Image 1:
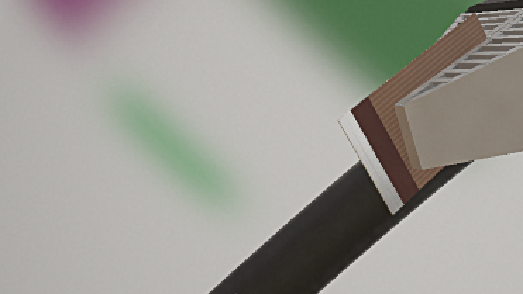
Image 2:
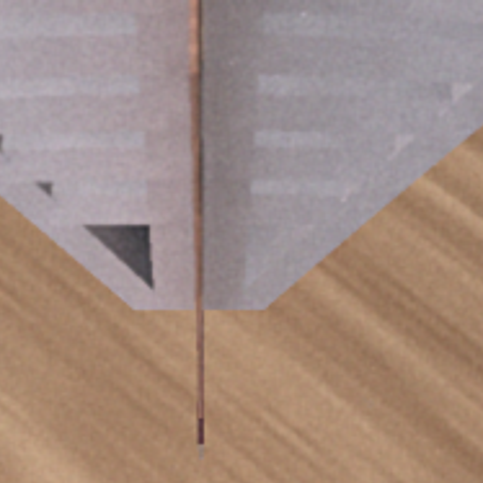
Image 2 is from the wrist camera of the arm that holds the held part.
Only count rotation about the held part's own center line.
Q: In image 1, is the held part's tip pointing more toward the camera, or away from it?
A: toward
